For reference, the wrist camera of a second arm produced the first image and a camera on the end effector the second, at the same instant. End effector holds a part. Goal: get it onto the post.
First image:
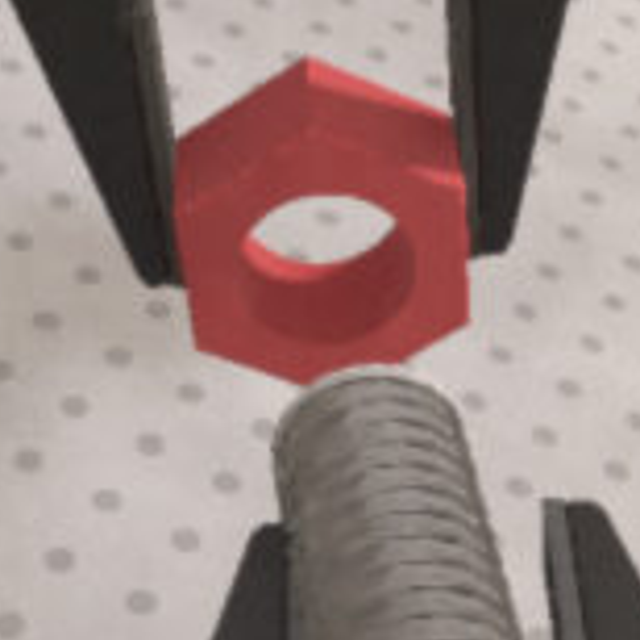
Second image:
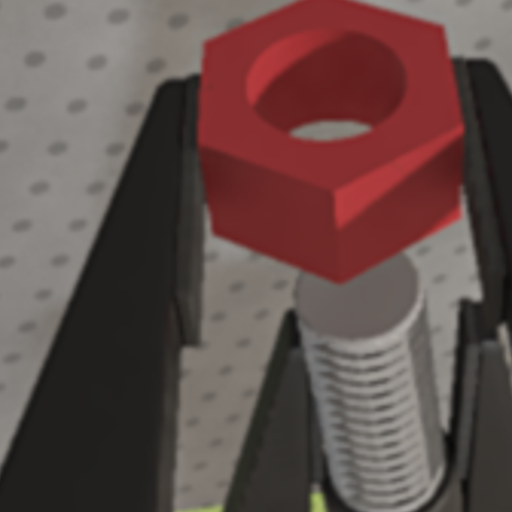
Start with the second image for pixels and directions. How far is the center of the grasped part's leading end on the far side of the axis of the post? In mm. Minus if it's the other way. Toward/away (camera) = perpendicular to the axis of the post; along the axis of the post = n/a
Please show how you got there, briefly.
The second image: leading end at (333,175), post at (357,288)
The first image: leading end at (327,272), post at (366,438)
Let g be the gap along the axis, d the offset away from the second image's camera, and s the offset to the right in the second image
s ≈ -0.7 mm
In the second image it looks 11.9 mm out along the axis: 0.63 g + 0.78 d = 11.9
In the first image it looks 15.2 mm out along the axis: 0.64 g - 0.76 d - 0.12 s = 15.2
Solving: g = 21.3 mm, d = -1.9 mm
So: -1.9
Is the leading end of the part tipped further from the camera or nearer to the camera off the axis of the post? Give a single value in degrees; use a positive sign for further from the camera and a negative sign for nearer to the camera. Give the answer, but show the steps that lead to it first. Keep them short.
Leading end at (333,175)
10 mm back along its center line: (328,107)
If it were straight, that would be at (321,107)
The difference has a component of 0.6 px nearer to the camera
At about 6.78 px/mm, that's 0.6 / 6.78 = 0.1 mm
Its tail end leans asin(0.1 / 10) = 1° that way, so its leading end points further from the camera
So: +1
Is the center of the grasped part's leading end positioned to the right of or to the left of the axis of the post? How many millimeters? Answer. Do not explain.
0.7 mm left
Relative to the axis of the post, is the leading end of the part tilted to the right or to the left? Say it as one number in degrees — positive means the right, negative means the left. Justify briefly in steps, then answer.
Leading end at (333,175)
10 mm back along its center line: (328,107)
If it were straight, that would be at (321,107)
The difference has a component of 6.8 px to the right
At about 9.74 px/mm, that's 6.8 / 9.74 = 0.7 mm
Its tail end leans asin(0.7 / 10) = 4° that way, so its leading end points to the left
So: -4
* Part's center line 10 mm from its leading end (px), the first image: (322,212)
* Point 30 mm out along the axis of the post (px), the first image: (323,237)
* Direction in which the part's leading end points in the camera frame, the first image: [0.11, 0.57, -0.81]
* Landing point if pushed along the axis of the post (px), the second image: (354,302)
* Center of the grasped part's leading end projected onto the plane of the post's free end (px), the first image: (357,420)
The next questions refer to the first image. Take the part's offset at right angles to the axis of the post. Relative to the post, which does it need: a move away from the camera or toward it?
away
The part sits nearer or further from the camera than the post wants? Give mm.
Nearer, 2.0 mm.
